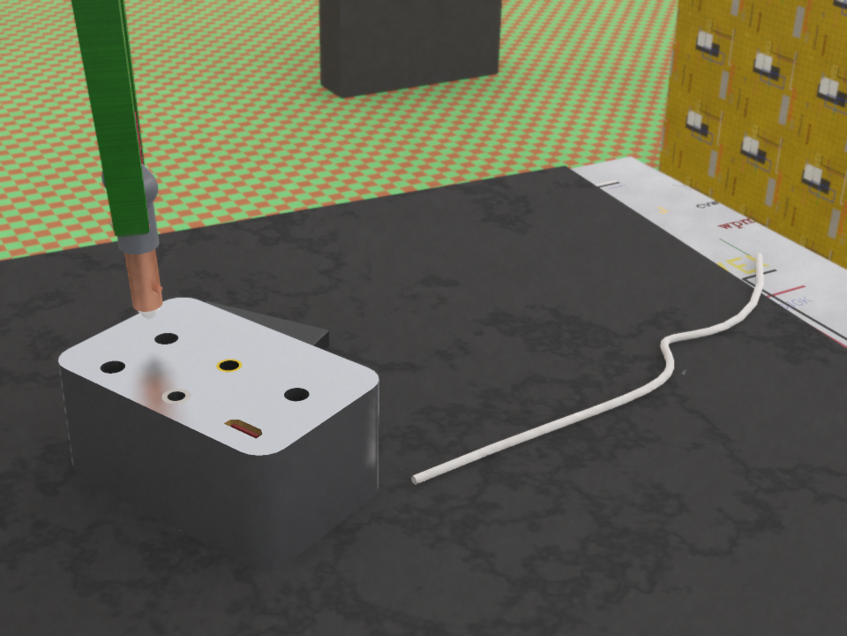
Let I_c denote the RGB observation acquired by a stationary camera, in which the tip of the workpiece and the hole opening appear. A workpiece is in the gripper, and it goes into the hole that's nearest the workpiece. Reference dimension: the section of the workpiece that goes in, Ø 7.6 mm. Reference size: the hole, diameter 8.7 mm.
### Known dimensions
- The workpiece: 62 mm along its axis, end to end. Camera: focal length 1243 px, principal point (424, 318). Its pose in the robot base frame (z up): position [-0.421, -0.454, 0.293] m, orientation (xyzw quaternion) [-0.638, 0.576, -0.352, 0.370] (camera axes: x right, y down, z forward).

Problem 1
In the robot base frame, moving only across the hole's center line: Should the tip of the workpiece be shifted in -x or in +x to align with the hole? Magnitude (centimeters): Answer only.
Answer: 0.1 cm +x
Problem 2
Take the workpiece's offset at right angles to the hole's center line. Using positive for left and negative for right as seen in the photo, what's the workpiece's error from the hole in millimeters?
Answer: +5 mm
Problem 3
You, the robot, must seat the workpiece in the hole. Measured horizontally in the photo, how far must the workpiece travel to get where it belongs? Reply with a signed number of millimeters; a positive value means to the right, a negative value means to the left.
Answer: +5 mm
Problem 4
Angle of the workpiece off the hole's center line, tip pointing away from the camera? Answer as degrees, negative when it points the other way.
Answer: +3
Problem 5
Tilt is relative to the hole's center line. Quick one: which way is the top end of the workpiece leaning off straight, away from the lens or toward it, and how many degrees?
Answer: Toward the lens, 3°
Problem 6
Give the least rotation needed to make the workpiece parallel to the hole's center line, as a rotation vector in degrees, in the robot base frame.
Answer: [1, 4, 0]
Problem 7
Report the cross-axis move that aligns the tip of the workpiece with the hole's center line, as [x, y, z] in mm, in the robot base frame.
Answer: [0.7, -5.2, 0.0]
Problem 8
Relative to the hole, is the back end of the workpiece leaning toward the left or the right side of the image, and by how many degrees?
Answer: Toward the left side, 3 degrees
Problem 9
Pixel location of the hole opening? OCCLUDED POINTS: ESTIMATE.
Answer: (166, 338)
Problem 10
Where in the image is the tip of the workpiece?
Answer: (149, 316)
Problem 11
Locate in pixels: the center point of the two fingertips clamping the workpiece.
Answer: (132, 217)
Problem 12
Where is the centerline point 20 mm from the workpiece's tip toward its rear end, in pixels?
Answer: (142, 269)
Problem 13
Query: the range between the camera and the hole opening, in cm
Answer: 46.6 cm
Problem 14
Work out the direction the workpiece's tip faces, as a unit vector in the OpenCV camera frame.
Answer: [0.01, 0.84, 0.54]
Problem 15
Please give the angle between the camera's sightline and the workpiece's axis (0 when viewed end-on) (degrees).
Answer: 59
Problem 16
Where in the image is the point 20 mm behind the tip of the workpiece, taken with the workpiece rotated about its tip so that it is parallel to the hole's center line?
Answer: (145, 267)
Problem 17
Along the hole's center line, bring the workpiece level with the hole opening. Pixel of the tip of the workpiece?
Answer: (151, 338)
